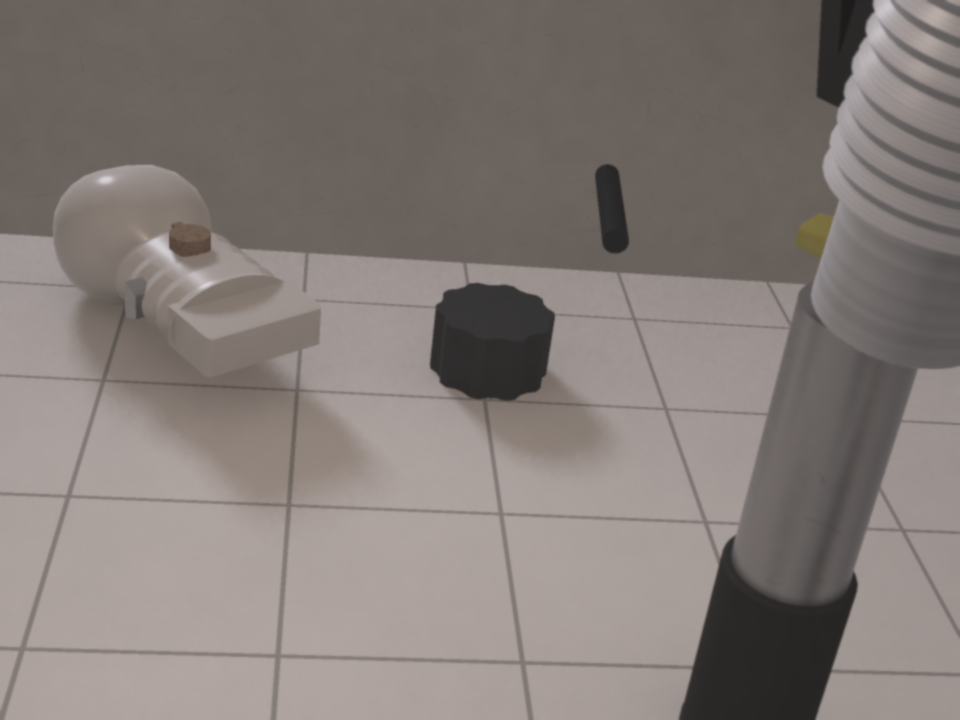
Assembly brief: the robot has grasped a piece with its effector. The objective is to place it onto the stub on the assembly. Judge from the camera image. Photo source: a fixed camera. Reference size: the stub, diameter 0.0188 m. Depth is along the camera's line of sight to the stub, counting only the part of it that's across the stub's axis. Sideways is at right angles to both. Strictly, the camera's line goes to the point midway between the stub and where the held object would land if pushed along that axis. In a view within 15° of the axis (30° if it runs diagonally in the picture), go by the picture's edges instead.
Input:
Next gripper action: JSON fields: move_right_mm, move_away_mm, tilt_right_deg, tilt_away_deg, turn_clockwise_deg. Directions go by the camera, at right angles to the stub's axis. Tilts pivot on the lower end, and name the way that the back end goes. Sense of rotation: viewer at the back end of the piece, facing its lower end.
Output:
{"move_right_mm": -4.8, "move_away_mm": 2.2, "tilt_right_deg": -2, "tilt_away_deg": 7, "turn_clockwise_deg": 0}

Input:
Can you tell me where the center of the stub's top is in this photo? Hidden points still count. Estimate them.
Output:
[864, 309]

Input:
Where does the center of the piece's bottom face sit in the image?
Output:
[899, 314]

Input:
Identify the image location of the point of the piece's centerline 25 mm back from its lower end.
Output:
[956, 157]

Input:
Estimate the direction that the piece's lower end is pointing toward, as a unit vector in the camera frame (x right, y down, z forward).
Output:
[-0.10, 0.78, 0.62]

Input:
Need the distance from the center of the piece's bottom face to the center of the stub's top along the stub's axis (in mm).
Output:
1.8 mm

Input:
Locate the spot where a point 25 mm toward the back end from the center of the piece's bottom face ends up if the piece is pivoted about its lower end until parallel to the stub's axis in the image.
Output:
[951, 145]

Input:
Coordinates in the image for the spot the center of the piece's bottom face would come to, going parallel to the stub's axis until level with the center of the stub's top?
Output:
[896, 325]

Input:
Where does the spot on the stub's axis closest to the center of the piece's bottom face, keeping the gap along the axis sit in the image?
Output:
[867, 298]
